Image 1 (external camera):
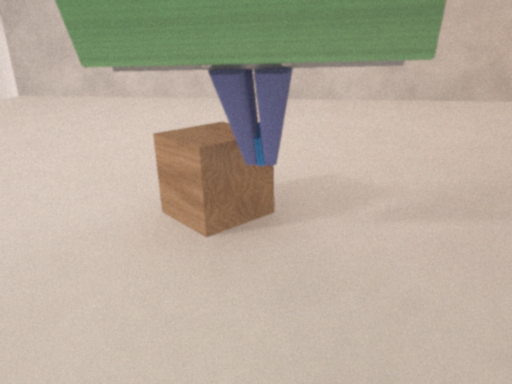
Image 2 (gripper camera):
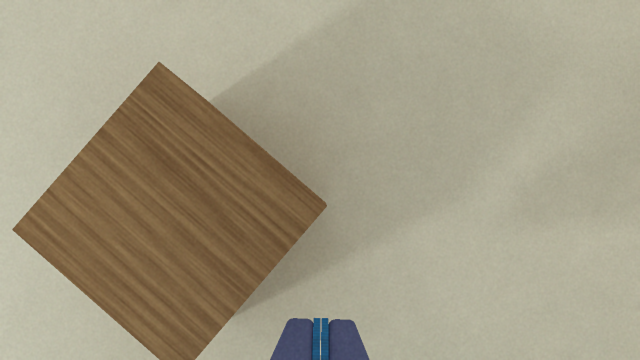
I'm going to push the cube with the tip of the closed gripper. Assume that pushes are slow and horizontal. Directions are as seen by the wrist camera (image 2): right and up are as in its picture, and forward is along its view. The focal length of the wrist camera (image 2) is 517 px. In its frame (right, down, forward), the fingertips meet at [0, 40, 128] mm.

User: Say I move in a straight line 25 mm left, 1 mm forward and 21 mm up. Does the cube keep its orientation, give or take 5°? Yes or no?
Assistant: Yes
